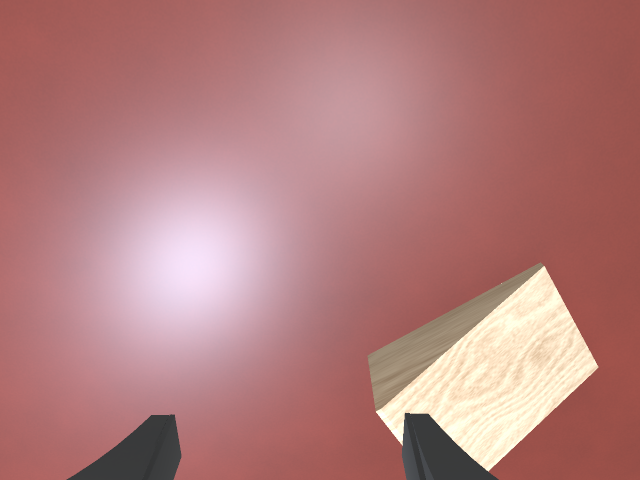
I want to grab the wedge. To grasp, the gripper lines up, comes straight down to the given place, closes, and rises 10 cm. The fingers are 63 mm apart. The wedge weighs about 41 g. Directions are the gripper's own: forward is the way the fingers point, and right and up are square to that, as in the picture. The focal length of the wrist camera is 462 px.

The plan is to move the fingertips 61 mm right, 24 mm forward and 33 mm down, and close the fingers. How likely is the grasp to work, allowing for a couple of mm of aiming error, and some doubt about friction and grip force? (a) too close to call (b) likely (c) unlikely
c

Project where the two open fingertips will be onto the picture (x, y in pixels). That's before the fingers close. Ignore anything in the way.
(380, 455) and (558, 454)

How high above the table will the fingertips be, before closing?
31 mm

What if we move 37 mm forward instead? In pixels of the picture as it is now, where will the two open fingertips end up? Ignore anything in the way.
(208, 355) and (386, 353)
